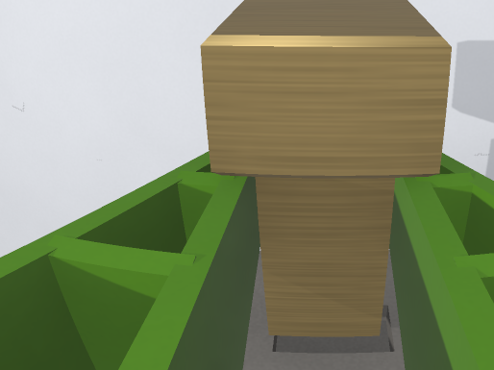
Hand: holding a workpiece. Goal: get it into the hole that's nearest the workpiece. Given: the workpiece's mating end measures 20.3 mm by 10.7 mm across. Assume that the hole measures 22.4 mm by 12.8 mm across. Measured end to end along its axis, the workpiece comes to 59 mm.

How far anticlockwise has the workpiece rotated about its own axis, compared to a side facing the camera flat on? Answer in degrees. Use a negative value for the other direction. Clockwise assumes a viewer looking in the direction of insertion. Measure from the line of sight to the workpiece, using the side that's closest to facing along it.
0

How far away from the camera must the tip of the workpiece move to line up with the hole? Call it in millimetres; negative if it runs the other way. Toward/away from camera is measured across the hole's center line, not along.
-1.2

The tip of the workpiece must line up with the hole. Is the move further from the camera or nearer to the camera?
nearer

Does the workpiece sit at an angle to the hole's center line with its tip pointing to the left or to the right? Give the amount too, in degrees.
0°
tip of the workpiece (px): (324, 316)
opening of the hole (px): (333, 328)
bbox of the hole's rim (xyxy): [272, 304, 394, 351]
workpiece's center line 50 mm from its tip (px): (325, 74)
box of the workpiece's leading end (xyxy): [268, 296, 379, 335]
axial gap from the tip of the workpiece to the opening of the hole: 2.4 mm
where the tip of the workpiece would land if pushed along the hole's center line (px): (324, 324)
